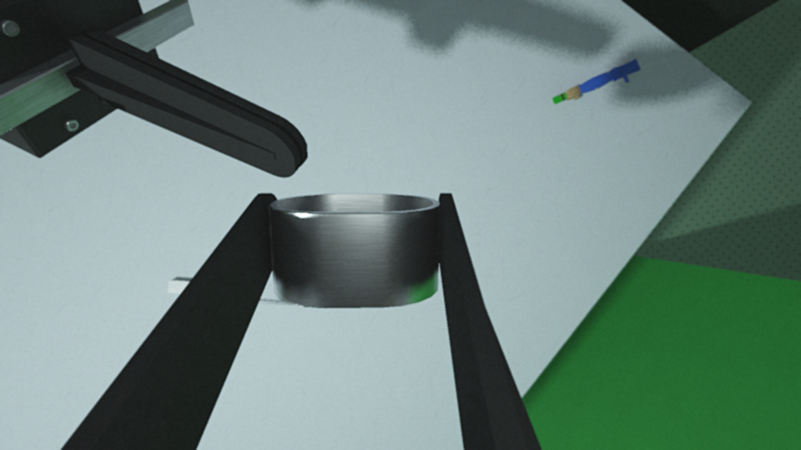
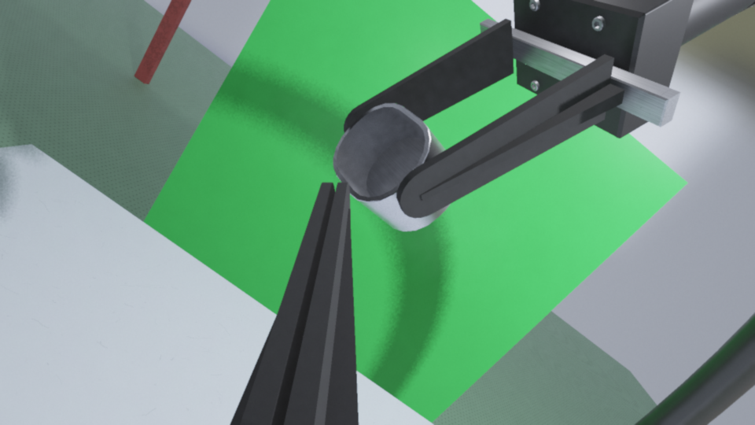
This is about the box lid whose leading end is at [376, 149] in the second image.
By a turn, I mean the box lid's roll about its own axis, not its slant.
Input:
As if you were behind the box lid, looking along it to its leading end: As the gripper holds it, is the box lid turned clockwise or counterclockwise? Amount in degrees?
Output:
3° clockwise
